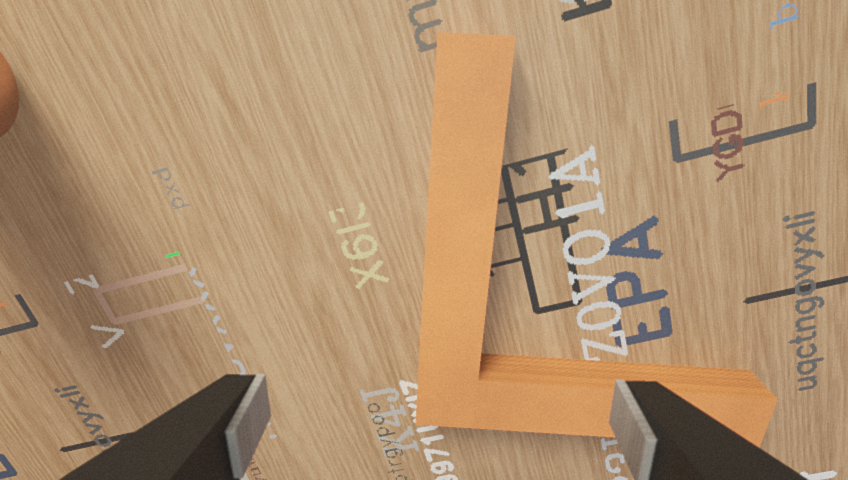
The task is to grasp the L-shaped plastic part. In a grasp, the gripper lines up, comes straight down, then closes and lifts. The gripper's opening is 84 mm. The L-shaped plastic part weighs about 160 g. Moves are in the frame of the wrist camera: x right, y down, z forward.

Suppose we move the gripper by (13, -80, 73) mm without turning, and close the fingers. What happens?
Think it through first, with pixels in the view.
Open fingertips: (358, 135) and (574, 135)
Their height above the table: 11 mm
Way in: clear.
The fingers overlap it by 11 mm from their tips.
Width at the pads: 27 mm
Once gripped, the pads press on it head-on.
Weight: about 160 g
Center of mass: (530, 319), 87 mm horizontally from the middle of where it's gripped
The pads can hold that.
Answer: It's held firmly, and lifts cleanly.

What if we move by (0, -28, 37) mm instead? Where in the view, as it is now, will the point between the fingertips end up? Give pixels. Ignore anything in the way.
(435, 273)

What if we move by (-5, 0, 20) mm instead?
(418, 375)

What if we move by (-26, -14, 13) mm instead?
(339, 329)

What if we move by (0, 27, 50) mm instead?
(434, 430)
